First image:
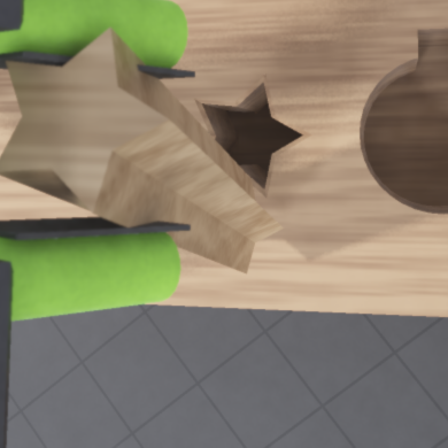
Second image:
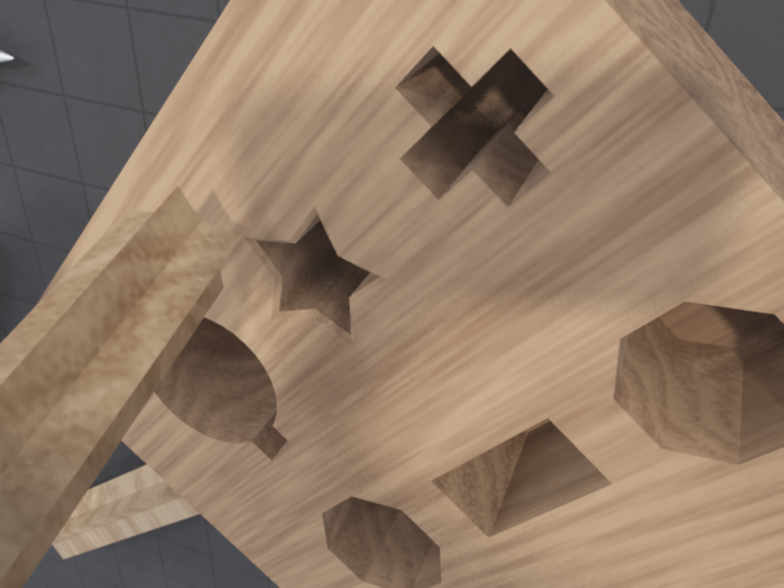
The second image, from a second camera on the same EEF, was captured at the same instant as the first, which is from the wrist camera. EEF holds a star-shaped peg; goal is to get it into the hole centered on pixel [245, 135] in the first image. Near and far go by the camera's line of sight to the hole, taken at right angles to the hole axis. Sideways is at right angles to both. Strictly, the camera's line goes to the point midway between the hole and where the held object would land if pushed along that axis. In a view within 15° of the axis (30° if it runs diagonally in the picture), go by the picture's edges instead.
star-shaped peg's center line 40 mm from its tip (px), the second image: (8, 462)
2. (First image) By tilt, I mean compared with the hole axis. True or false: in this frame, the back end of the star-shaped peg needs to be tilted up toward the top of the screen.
False
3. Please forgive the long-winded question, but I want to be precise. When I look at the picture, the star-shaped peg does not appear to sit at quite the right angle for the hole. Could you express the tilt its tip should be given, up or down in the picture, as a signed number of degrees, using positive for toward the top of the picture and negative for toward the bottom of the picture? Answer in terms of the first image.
+10.6°
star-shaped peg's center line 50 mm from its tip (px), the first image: (171, 183)
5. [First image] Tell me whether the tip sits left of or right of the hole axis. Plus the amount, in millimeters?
left, 0.1 mm
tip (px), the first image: (234, 225)
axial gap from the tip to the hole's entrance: 13.4 mm
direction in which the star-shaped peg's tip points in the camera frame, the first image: [0.26, 0.24, 0.94]
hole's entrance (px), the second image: (313, 279)
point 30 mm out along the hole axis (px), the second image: (204, 393)
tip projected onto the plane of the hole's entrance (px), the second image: (236, 201)
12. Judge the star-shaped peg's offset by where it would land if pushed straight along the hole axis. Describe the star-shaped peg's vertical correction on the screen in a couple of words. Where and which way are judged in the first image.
Move it up
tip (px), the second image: (184, 239)
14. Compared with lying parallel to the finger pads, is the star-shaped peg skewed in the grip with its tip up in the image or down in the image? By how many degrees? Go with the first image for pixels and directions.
down, 10.6°
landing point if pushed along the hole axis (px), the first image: (245, 220)
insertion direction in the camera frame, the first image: [0.26, 0.06, 0.96]
